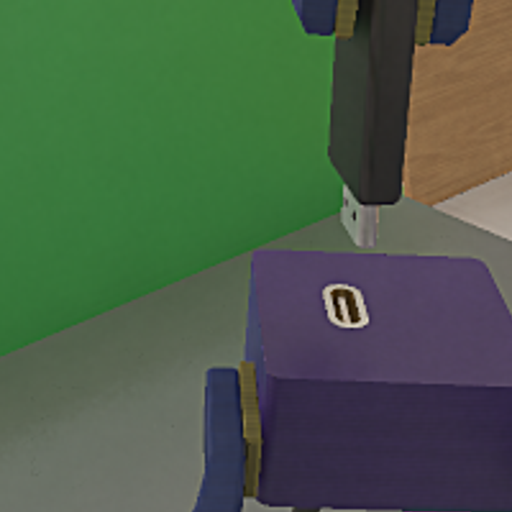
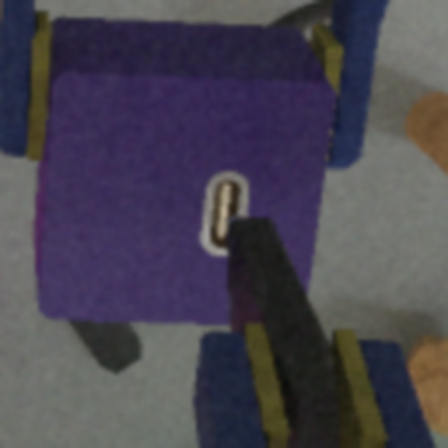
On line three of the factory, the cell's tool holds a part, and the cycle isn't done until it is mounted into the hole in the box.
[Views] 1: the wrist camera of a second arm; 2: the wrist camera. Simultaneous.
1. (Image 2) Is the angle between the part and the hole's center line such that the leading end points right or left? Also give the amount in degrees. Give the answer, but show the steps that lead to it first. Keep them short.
Leading end at (238, 247)
30 mm back along its center line: (302, 407)
If it were straight, that would be at (289, 408)
The difference has a component of 12.9 px right
At about 11.22 px/mm, that's 12.9 / 11.22 = 1.1 mm
Its tail end leans asin(1.1 / 30) = 2° that way, so its leading end points left
Final answer: 2° left
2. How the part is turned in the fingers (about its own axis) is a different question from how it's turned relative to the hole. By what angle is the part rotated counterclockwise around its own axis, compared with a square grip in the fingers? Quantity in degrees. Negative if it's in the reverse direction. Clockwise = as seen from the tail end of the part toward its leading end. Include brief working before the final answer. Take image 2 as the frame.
Across its leading end, its midline runs from (226, 249) to (249, 246)
Square in the fingers, that would run from (226, 247) to (249, 248)
So it's rolled about 8° counterclockwise
Final answer: 8
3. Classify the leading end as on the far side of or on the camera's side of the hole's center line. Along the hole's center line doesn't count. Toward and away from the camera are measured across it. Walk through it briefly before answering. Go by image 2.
Image 2: leading end at (238, 247), hole at (225, 214)
Image 1: leading end at (358, 233), hole at (345, 305)
Let g be the gap along the axis, d the offset away from image 2's camera, and s the offset to the right in image 2
s ≈ 0.2 mm
In image 2 it looks 3.8 mm out along the axis: 0.48 g + 0.88 d = 3.8
In image 1 it looks 8.7 mm out along the axis: 0.87 g + 0.41 d - 0.26 s = 8.7
Solving: g = 10.8 mm, d = -1.6 mm
Final answer: Camera's side
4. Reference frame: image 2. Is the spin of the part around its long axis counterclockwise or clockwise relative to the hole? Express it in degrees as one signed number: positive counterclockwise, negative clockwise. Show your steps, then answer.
Across its leading end, its midline runs from (226, 249) to (249, 246)
Matched to the hole, that would run from (226, 247) to (249, 248)
So it's rolled about 8° counterclockwise
Final answer: 8
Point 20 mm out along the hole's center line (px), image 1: (362, 156)
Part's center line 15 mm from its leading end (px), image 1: (367, 115)
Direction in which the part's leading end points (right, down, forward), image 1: [-0.01, 0.91, 0.40]
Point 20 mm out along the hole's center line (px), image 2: (253, 304)
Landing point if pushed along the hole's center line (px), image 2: (223, 202)
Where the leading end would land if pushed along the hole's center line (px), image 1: (349, 311)
